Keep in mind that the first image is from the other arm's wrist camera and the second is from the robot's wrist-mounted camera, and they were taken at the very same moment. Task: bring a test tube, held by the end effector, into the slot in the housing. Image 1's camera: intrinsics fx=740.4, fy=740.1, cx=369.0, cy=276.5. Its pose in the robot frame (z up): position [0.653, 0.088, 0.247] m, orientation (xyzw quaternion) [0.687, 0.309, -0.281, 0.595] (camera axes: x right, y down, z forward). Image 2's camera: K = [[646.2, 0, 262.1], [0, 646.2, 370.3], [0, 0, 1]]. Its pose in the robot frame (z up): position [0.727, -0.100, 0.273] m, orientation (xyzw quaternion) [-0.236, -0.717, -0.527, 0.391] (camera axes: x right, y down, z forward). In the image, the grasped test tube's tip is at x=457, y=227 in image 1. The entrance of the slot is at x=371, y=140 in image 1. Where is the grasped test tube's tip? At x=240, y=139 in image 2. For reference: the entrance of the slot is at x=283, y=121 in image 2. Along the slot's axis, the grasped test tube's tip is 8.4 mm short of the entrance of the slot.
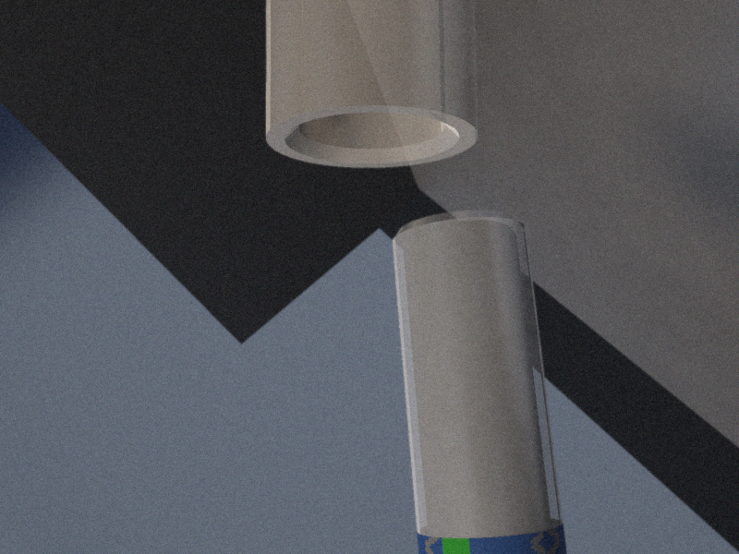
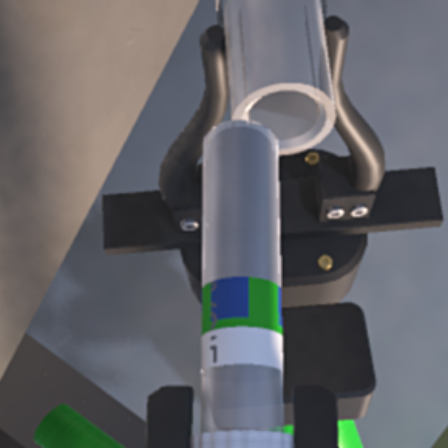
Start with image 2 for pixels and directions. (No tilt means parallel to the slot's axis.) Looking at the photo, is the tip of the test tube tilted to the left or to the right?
To the right.
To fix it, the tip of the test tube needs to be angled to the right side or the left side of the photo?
It needs to be angled to the left side.
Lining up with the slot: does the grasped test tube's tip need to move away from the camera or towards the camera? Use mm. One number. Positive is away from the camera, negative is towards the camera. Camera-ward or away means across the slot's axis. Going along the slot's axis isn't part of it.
6.3
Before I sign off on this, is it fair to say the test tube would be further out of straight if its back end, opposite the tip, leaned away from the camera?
Yes
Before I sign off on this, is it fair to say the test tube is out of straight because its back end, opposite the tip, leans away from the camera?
Yes
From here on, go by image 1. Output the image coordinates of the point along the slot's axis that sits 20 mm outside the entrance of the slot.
x=373, y=329
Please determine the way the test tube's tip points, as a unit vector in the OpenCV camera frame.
[-0.08, -0.98, 0.20]
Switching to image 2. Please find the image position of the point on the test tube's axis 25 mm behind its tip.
x=241, y=255
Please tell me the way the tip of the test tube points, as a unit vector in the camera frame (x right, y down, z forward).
[-0.01, -0.97, 0.23]
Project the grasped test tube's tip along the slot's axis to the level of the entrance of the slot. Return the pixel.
x=237, y=105
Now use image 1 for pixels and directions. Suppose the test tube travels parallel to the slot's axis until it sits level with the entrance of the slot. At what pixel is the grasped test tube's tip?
x=456, y=154
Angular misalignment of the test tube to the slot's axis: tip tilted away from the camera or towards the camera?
Away
